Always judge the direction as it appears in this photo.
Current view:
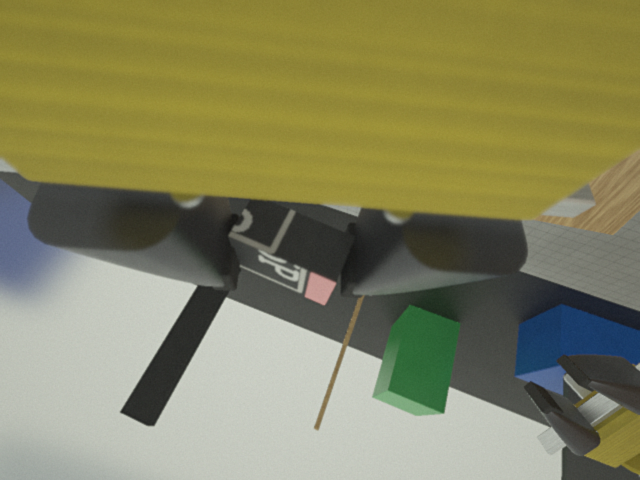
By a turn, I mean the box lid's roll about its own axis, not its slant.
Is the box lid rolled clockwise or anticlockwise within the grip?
clockwise
